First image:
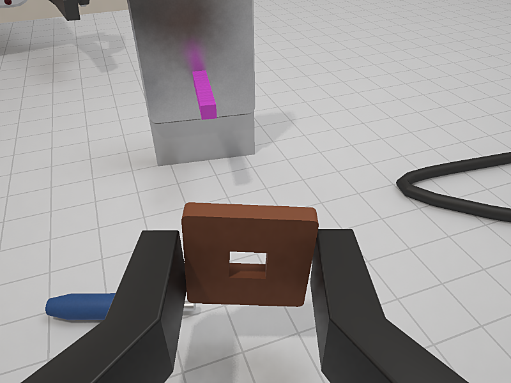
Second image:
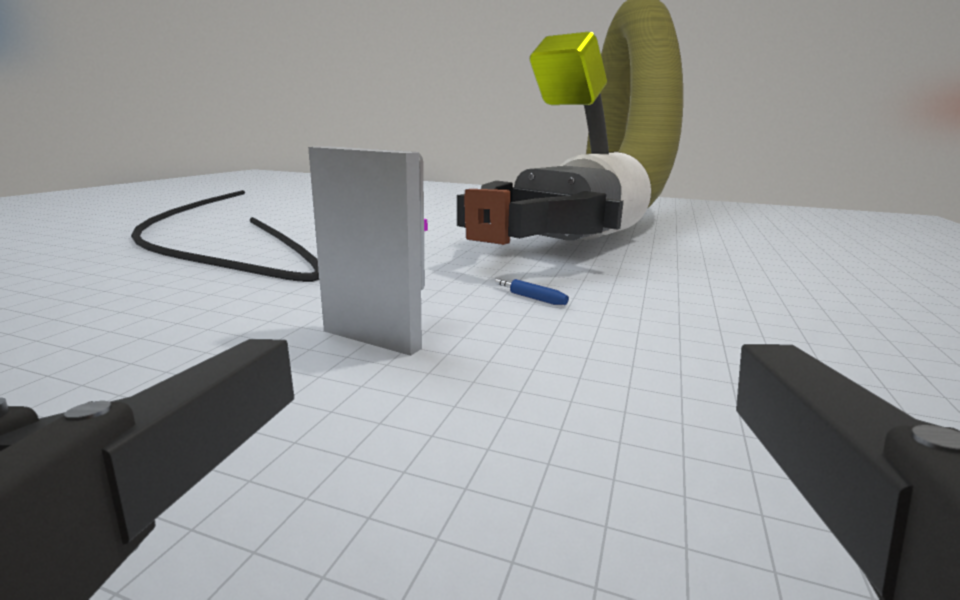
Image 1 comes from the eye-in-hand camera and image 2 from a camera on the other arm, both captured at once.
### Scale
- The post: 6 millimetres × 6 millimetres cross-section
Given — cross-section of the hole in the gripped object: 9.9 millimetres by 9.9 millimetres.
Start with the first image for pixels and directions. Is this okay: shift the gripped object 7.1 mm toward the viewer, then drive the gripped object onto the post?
No. Swing the gripped object's rear end 12 deg to the right, pivoting on its leading end. Turn it 4 deg anticlockwise, as seen from its rear end. Then make that move, and push it straight on.

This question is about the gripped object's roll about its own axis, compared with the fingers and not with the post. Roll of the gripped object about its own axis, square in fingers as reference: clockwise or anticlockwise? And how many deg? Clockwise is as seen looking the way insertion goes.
4 deg clockwise
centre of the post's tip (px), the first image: [208, 112]
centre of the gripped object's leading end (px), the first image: [248, 250]
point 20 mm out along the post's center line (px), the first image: [215, 137]
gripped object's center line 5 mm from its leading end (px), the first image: [247, 264]
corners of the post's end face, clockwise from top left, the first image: [200, 105], [216, 104], [217, 118], [201, 119]
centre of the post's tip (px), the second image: [422, 224]
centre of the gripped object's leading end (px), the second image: [484, 216]
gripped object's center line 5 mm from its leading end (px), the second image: [489, 215]
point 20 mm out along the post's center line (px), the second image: [443, 218]
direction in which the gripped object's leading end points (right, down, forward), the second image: [-0.65, 0.23, -0.72]
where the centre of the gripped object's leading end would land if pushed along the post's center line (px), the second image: [419, 237]
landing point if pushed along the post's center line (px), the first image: [214, 127]
